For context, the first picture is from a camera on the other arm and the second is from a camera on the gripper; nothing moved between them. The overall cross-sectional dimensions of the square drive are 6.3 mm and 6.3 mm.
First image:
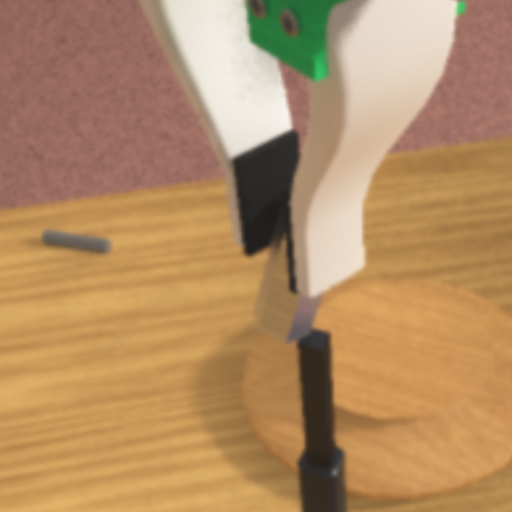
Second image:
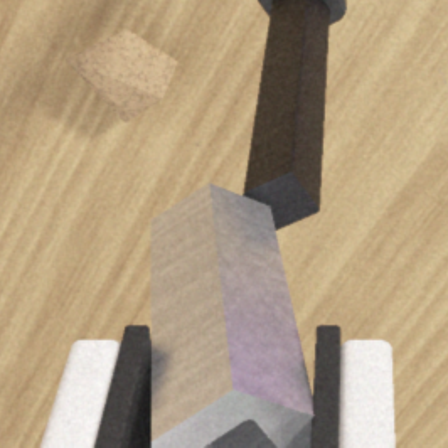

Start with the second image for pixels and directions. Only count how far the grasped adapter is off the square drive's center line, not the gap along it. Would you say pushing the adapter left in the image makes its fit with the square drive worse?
Yes
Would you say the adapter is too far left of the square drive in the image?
Yes
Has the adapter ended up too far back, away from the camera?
Yes
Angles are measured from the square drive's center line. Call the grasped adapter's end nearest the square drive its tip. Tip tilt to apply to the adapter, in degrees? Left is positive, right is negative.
-9°
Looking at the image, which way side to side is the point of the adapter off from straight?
Left
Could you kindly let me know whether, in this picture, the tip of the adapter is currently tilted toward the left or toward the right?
The tip is tilted toward the left.
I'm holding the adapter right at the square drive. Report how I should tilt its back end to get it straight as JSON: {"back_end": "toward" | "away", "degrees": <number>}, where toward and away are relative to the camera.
{"back_end": "away", "degrees": 13}
